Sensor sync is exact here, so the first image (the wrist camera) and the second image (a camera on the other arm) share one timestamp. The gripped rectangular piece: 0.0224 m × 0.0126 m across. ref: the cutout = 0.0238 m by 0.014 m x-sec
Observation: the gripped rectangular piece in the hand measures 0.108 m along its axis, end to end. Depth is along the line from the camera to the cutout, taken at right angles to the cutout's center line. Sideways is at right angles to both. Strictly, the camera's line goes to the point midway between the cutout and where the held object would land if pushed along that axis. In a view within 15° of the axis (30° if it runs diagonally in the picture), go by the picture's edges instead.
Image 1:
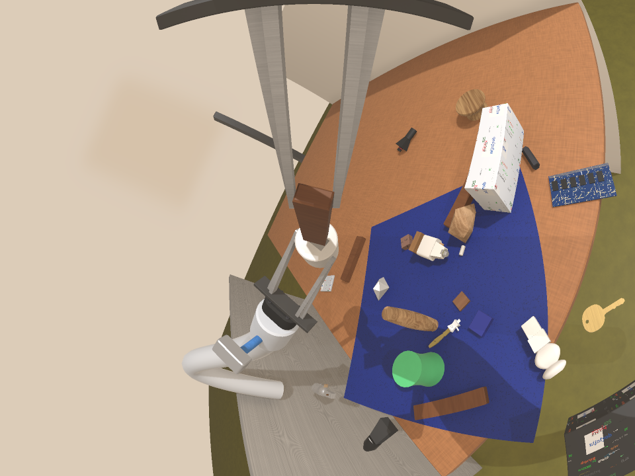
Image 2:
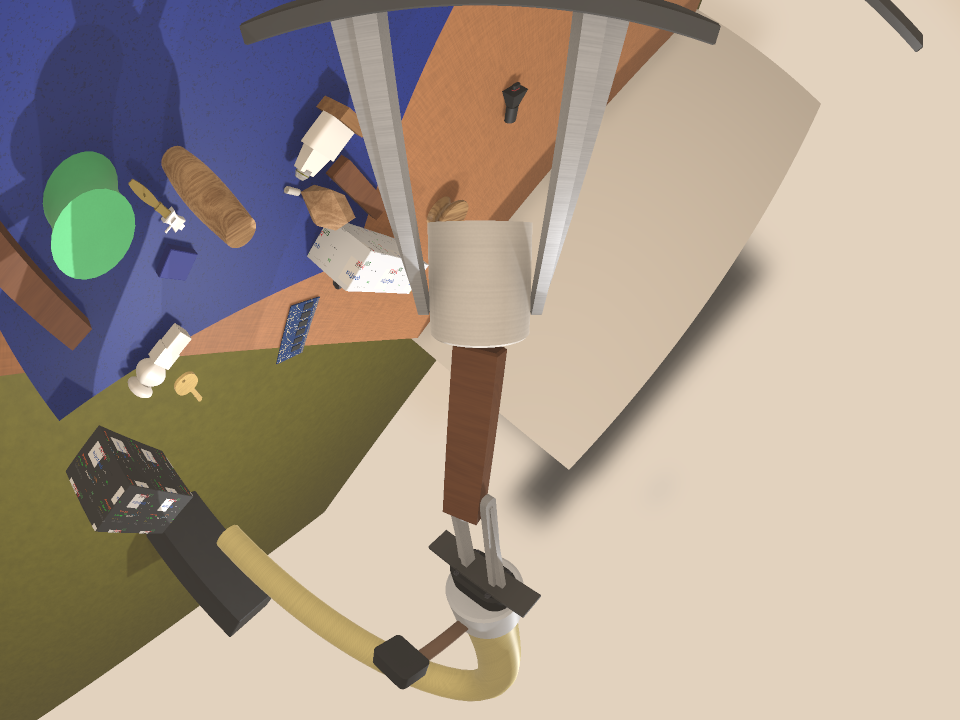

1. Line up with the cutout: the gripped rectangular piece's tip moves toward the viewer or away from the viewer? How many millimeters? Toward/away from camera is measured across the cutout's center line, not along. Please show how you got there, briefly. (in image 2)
Image 2: tip at (480, 345), cutout at (480, 332)
Image 1: tip at (315, 237), cutout at (316, 238)
Let g be the gap along the axis, d the offset away from image 2's camera, and s the offset to the right in image 2
s ≈ 0.0 mm
In image 2 it looks 5.8 mm out along the axis: 0.96 g - 0.27 d = 5.8
In image 1 it looks 0.0 mm across the axis (right is positive): 0.88 d - 0.48 s = 0.0
Solving: g = 6.0 mm, d = 0.0 mm
Answer: 0.0 mm

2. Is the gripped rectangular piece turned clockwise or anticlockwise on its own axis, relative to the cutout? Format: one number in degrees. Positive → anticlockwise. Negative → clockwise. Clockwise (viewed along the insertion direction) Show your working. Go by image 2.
Across its tip, its midline runs from (461, 340) to (500, 350)
Matched to the cutout, that would run from (458, 343) to (501, 347)
So it's rolled about 24° anticlockwise
Answer: 24

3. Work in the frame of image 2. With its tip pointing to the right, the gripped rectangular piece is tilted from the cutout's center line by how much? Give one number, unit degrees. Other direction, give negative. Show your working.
Tip at (480, 345)
50 mm back along its center line: (471, 435)
If it were straight, that would be at (480, 437)
The difference has a component of 8.9 px to the left
At about 1.93 px/mm, that's 8.9 / 1.93 = 4.6 mm
Its back end leans asin(4.6 / 50) = 5° that way, so its tip points to the right
Answer: 5

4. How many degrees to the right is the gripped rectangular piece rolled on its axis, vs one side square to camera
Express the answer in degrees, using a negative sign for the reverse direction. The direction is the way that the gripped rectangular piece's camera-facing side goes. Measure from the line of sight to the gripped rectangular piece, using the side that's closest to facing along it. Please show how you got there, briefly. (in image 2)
Across its tip, its midline runs from (461, 340) to (500, 350)
Square to the camera, that would run from (458, 343) to (501, 347)
So it's rolled about 22° to the left
Answer: -22

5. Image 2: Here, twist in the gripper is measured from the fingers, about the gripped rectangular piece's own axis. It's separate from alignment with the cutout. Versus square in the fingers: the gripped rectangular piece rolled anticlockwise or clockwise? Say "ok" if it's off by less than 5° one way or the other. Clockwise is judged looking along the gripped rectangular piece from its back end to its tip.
clockwise

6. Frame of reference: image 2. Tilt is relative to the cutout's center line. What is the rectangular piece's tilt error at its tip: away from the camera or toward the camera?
The tip is off by 2° toward the camera.

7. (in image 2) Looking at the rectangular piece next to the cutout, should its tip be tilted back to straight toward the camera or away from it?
Its tip should be tilted back away from the camera.
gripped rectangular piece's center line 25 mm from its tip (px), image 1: (315, 231)
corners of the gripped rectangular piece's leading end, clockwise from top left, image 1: (307, 230), (326, 235), (324, 244), (304, 239)
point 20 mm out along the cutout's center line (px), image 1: (314, 233)
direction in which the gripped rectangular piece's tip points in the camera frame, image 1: [0.01, 0.22, 0.97]
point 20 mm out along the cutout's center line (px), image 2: (480, 373)
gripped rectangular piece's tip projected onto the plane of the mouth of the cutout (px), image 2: (480, 332)
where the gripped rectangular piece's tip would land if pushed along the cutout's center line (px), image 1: (316, 238)

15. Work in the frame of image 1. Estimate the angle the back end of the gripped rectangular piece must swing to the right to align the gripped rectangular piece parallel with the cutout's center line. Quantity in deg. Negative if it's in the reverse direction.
-4
